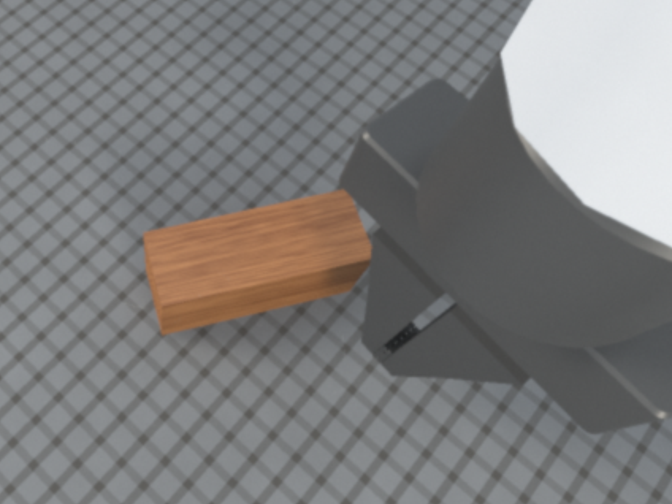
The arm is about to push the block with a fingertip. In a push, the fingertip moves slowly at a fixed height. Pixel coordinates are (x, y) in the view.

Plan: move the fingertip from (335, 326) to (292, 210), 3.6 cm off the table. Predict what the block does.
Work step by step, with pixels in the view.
In the view, it goes mostly up.
The center of mass is at (252, 263). Projected to the push's height, it's at (256, 252).
The push's line passes right of the center of mass.
Pushing up, right of the center of mass, turns it counterclockwise.
Answer: It slides, and turns counterclockwise by about 45° (seen from above).
